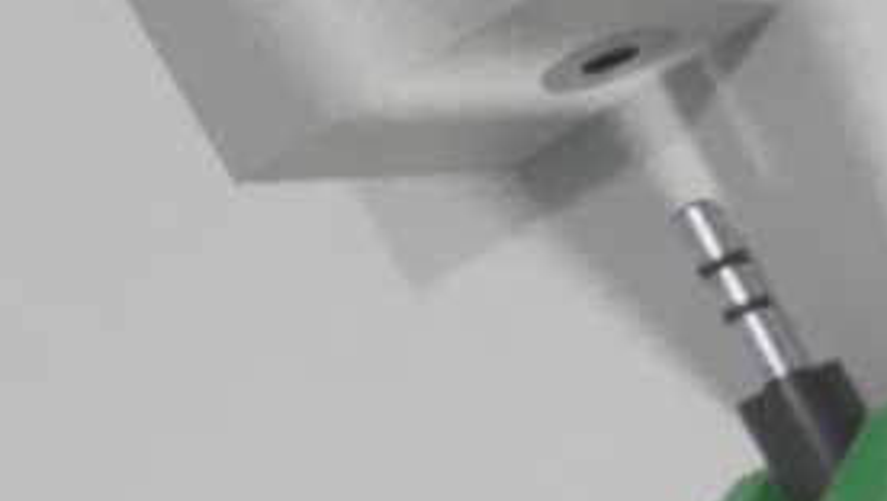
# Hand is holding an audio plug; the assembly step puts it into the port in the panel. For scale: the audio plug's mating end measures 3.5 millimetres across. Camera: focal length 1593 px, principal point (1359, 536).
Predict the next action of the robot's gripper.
It's lined up and straight, so push it straight in.
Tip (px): (691, 206)
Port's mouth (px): (609, 60)
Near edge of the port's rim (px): (605, 51)
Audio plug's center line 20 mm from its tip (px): (827, 457)
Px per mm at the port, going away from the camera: 4.4
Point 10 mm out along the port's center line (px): (681, 191)
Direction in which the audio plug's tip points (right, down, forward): [-0.44, -0.89, -0.15]
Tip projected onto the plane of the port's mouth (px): (611, 60)
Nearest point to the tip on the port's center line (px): (689, 206)
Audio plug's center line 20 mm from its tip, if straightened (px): (828, 457)
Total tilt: 0°
